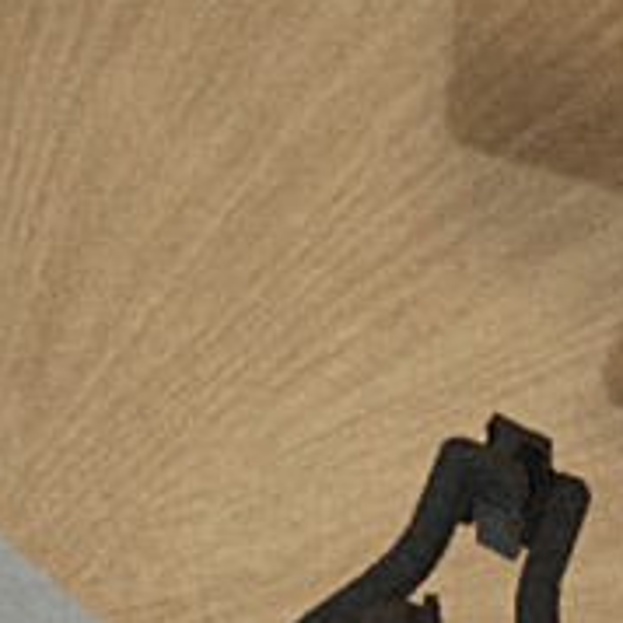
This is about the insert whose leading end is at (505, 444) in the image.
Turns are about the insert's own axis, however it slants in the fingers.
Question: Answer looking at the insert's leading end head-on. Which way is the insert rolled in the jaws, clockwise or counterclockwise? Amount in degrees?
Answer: clockwise, 9°
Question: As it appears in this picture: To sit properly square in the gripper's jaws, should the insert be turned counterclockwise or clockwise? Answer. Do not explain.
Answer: counterclockwise
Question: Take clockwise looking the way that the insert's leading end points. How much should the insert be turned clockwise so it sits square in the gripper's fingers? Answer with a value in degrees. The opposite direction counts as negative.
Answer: 9
